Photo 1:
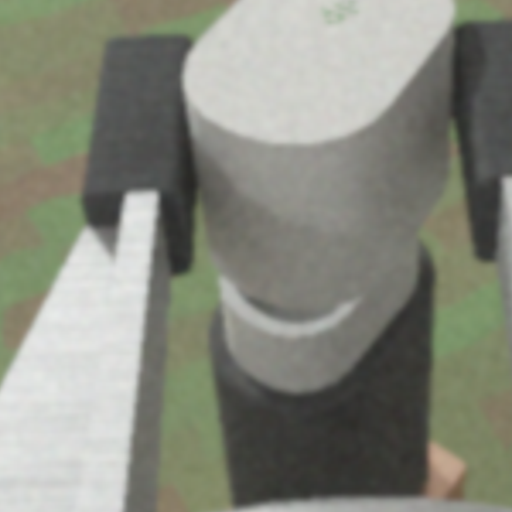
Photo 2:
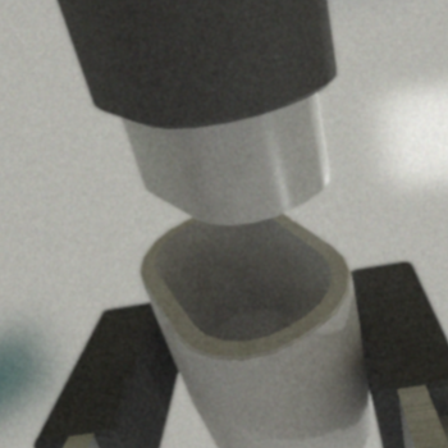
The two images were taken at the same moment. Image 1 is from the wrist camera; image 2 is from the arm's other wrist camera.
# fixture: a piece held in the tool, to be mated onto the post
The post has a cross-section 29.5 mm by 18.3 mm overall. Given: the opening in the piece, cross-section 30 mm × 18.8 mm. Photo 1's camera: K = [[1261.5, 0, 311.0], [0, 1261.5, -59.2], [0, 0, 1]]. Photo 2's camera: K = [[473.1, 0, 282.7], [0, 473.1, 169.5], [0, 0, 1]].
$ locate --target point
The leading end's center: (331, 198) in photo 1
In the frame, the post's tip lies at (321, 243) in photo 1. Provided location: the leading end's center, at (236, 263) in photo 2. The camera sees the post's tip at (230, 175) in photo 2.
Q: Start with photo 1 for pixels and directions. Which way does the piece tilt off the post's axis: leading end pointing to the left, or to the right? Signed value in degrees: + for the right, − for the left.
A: 1
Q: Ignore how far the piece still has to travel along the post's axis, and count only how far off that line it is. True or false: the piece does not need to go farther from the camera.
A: False
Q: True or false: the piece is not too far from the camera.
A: True
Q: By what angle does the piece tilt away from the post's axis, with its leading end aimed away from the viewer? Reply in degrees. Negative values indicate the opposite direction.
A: -3
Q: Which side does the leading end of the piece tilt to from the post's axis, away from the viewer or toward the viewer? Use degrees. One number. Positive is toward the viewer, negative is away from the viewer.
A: 3
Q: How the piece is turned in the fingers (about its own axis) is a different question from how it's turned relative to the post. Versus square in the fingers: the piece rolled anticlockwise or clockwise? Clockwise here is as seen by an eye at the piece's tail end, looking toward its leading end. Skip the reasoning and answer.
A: clockwise
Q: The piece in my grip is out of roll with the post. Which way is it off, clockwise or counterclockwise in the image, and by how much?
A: Counterclockwise, by 7°.
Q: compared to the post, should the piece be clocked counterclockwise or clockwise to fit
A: clockwise
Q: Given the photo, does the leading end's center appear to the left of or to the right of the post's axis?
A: right
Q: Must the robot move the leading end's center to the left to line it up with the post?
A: yes
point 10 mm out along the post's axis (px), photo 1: (318, 191)
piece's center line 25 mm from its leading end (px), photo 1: (322, 39)
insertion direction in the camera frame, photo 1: [0.04, 0.79, 0.61]
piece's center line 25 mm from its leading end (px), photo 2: (272, 385)
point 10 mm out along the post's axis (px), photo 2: (246, 238)
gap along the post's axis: 1.19 cm
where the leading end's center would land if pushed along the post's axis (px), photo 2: (216, 186)
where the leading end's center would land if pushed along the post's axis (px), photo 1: (334, 260)
